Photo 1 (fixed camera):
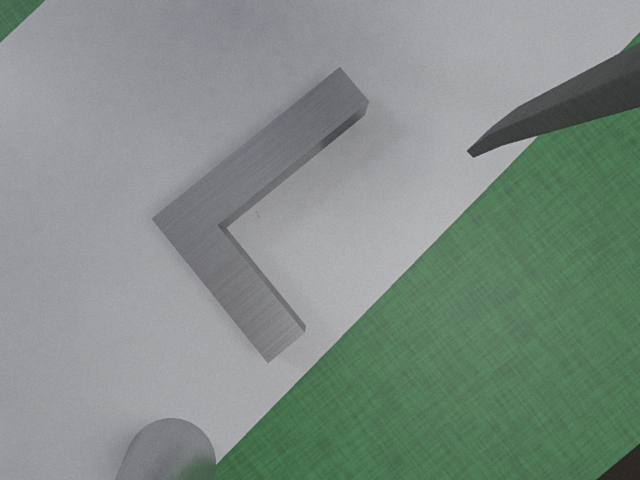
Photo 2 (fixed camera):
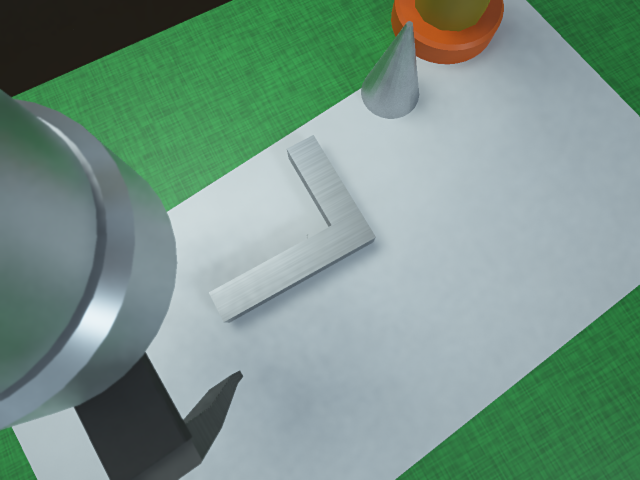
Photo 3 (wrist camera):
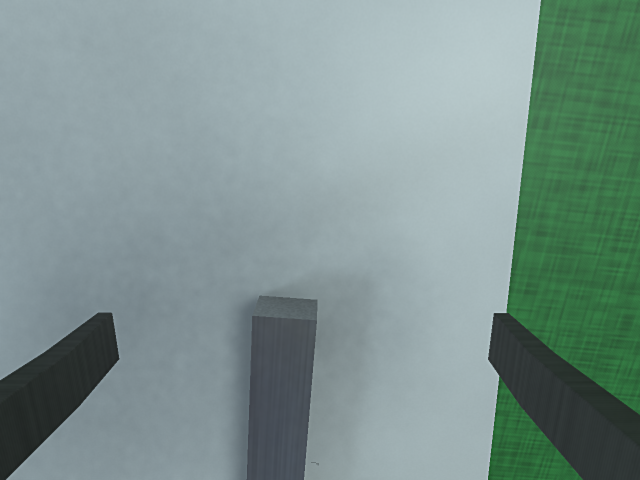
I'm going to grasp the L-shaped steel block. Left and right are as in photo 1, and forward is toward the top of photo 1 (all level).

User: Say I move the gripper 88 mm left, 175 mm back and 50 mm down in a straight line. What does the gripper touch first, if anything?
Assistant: The L-shaped steel block
